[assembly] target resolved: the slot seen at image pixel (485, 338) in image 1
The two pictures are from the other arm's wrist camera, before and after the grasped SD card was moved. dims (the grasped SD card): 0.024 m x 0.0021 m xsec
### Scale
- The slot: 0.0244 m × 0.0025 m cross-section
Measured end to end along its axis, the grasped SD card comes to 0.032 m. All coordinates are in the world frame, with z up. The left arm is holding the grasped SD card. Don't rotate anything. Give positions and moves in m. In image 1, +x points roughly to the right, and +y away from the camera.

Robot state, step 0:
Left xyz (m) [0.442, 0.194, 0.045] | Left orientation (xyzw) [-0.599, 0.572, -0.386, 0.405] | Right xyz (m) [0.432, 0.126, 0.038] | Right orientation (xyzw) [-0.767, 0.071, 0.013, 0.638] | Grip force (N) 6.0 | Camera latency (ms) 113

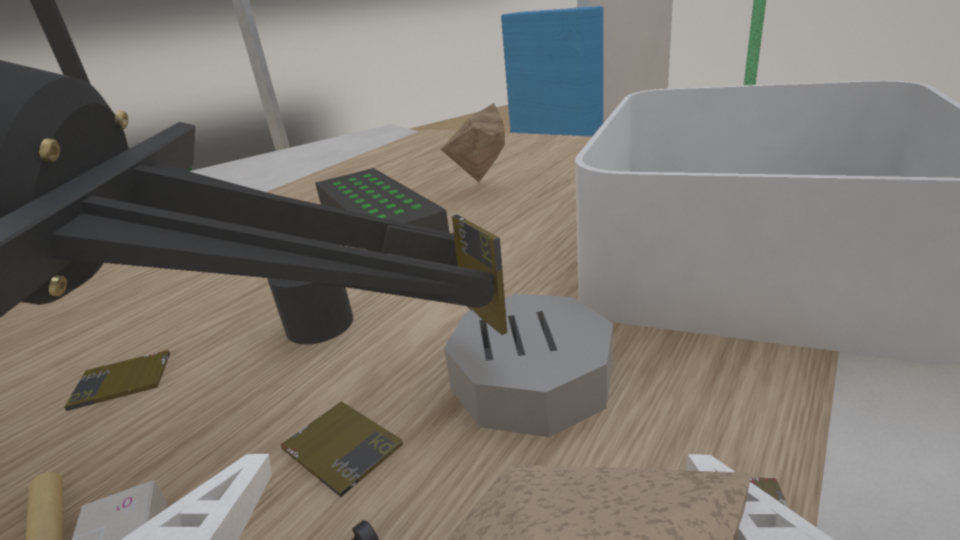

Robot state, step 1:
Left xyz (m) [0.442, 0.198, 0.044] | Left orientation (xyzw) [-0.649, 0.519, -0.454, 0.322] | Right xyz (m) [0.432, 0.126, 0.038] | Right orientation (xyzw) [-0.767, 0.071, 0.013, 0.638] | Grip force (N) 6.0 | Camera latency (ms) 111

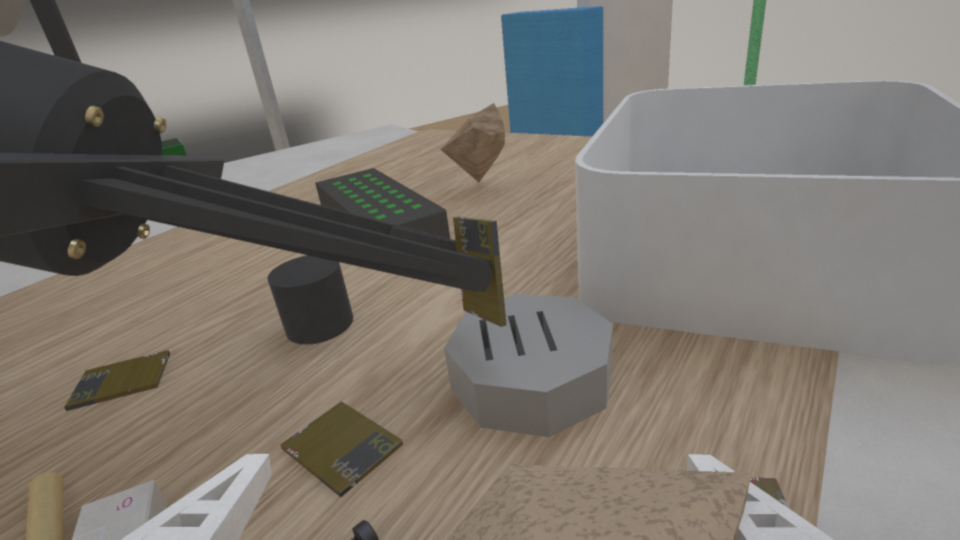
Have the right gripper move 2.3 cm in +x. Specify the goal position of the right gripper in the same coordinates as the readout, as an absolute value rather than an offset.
[0.455, 0.126, 0.038]
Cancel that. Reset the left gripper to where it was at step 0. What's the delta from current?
[0.000, -0.004, 0.001]
